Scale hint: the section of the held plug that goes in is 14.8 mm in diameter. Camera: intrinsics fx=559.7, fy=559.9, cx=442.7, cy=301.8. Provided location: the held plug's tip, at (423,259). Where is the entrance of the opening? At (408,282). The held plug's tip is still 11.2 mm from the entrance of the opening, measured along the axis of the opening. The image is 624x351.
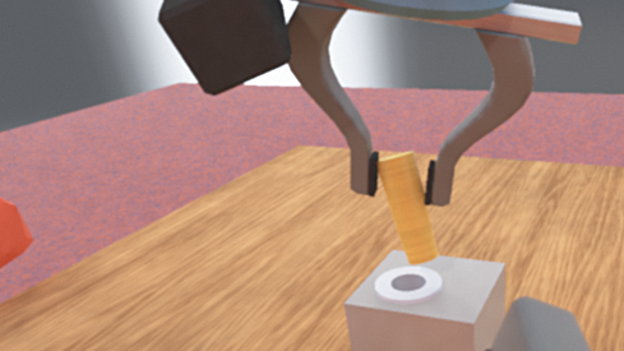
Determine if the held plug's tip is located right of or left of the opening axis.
Right

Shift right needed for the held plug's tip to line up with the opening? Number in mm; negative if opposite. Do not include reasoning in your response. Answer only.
-7.1

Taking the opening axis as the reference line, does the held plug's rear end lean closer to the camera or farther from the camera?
Farther

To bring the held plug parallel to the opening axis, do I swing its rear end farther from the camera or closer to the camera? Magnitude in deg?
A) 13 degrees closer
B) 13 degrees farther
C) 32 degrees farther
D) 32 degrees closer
A

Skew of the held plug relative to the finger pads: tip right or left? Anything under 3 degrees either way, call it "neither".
Right

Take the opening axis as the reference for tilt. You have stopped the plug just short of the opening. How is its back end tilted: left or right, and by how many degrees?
Left, 11°
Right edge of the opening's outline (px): (426,281)
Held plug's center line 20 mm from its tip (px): (410,212)
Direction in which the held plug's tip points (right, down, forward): [0.25, 0.91, 0.32]
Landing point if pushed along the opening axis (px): (425,282)
